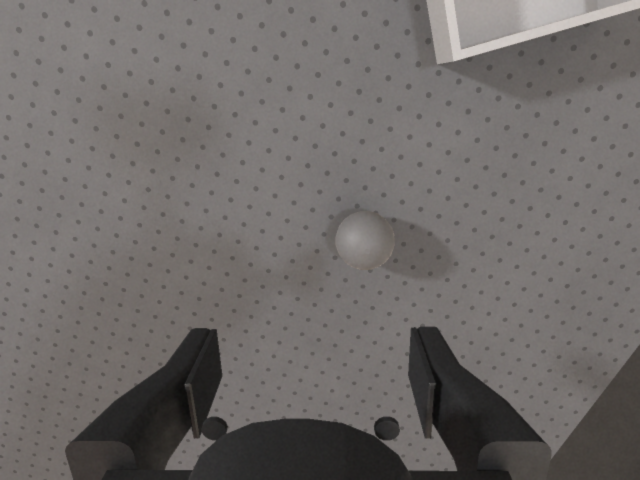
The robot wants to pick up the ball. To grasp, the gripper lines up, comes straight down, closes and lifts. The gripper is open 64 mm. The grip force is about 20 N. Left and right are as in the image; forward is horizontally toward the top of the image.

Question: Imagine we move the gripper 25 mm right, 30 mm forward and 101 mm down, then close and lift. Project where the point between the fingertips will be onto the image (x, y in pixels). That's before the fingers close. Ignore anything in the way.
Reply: [367, 193]

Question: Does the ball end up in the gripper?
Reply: No.
